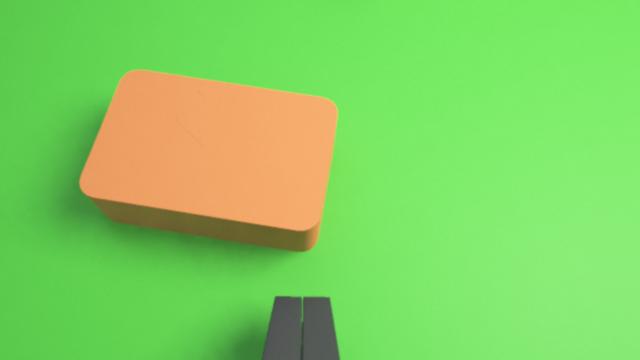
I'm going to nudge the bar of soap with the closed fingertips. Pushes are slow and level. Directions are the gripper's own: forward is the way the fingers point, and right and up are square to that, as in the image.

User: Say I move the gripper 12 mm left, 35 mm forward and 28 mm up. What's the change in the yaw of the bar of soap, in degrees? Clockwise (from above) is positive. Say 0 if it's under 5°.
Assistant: -16
